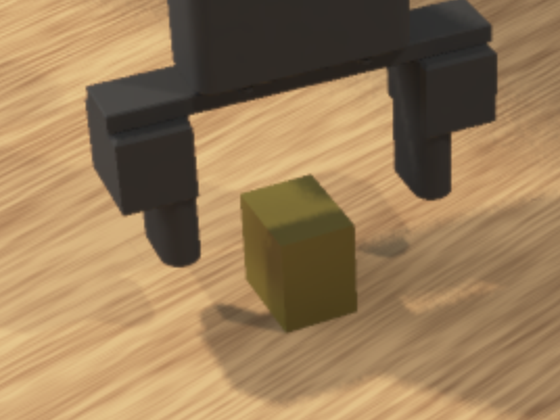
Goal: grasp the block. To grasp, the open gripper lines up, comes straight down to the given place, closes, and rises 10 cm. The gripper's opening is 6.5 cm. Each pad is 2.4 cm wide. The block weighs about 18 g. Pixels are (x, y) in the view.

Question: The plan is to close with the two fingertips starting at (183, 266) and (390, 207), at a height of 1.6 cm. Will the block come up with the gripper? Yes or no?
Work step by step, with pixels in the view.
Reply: Way in: clear.
The fingers overlap it by 1.5 cm from their tips.
Width at the pads: 2.1 cm
Once gripped, the pads press on it head-on.
Weight: about 18 g
Center of mass: (298, 253), 0.8 cm horizontally from the middle of where it's gripped
The pads can hold that.
Answer: Yes
